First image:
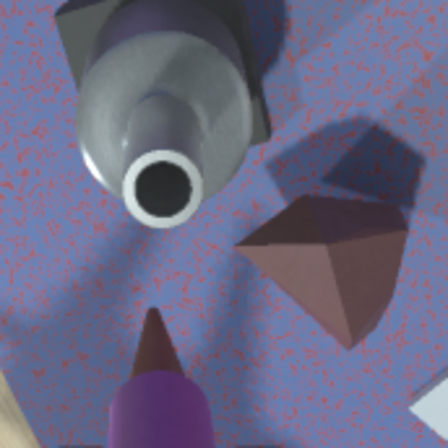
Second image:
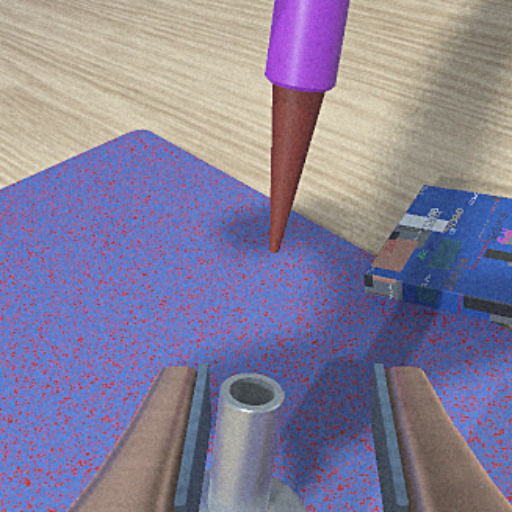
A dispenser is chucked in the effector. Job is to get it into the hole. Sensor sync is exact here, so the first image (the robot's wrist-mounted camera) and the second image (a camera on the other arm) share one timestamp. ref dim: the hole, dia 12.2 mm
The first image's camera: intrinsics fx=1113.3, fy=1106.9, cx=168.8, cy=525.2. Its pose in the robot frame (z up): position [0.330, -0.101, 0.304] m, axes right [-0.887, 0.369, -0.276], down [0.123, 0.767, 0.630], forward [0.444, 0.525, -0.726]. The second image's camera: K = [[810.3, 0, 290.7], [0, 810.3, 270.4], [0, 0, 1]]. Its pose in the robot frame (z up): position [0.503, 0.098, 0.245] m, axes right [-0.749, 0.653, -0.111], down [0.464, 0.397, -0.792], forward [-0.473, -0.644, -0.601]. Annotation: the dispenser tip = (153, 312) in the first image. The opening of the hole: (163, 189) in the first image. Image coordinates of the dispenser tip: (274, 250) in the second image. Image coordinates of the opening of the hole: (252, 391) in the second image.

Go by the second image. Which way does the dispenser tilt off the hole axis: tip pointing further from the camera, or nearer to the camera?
Nearer
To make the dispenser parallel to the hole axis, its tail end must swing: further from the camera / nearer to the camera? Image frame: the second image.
Nearer
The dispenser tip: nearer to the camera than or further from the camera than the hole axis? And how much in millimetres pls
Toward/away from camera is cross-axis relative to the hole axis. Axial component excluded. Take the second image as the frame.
Nearer, 6.5 mm
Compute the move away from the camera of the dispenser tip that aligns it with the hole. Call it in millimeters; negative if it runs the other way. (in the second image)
6.5
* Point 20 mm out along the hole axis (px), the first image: (162, 225)
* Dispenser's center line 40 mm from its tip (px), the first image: (160, 418)
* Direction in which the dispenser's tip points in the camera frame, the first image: [-0.04, -0.55, 0.83]
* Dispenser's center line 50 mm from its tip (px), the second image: (307, 28)
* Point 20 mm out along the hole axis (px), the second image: (260, 326)
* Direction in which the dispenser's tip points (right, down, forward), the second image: [-0.15, 0.90, 0.41]
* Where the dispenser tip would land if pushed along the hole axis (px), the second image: (253, 406)
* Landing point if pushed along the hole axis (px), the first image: (155, 219)
